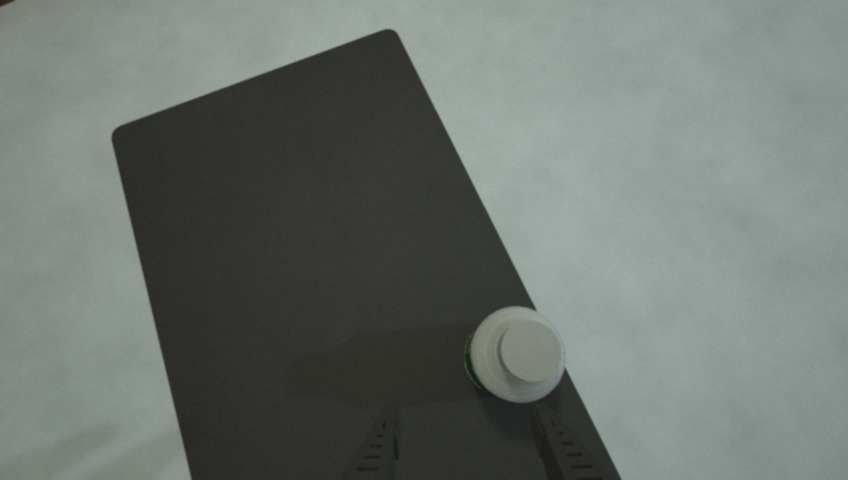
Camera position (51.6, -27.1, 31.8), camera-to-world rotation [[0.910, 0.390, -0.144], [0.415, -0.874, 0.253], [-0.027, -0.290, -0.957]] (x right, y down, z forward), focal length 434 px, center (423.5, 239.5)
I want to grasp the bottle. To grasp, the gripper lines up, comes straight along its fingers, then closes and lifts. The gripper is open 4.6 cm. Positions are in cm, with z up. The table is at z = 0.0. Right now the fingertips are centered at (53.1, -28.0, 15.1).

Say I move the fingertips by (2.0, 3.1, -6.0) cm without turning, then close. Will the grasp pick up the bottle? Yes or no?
Yes

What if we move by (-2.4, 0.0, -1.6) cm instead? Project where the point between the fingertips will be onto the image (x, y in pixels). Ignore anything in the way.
(408, 384)

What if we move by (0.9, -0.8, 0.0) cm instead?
(481, 449)
